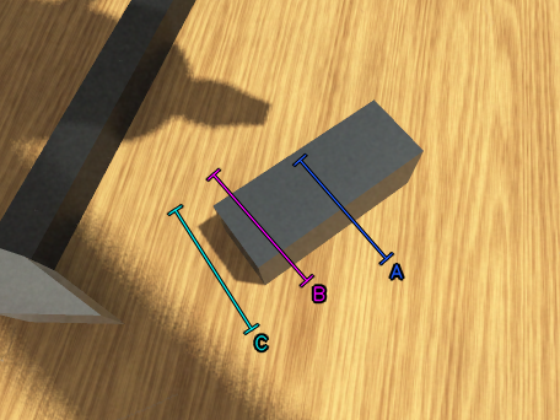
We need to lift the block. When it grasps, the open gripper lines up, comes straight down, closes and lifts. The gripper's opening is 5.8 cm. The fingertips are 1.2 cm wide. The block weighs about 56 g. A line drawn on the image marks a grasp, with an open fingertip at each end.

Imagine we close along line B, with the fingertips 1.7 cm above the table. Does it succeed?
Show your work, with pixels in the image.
Open fingertips: (213, 174) and (306, 280)
Way in: clear.
The fingers overlap it by 1.1 cm from their tips.
Width at the pads: 3.0 cm
Once gripped, the pads press on it about 5° from head-on.
Weight: about 56 g
Center of mass: (319, 193), 2.8 cm horizontally from the middle of where it's gripped
The pads can hold that.
Answer: Yes.
